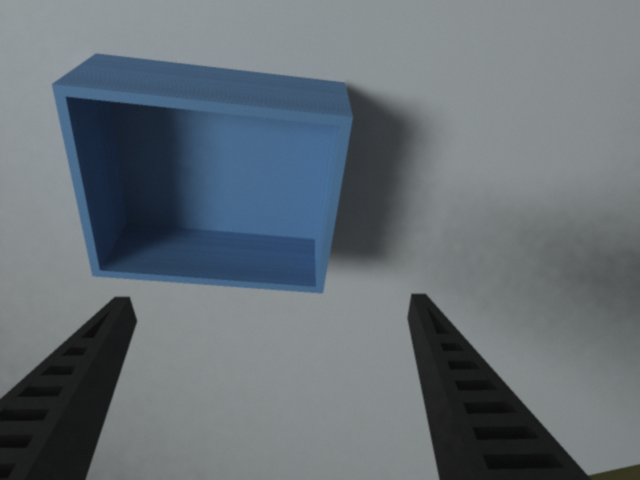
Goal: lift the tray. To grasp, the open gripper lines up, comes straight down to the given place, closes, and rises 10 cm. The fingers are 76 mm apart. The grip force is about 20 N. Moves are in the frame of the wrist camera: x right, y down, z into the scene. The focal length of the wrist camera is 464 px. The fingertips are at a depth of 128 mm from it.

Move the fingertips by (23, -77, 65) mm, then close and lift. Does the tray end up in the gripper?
No

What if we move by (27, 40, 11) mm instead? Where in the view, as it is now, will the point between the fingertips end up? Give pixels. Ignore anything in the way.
(365, 433)

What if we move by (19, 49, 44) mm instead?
(334, 422)
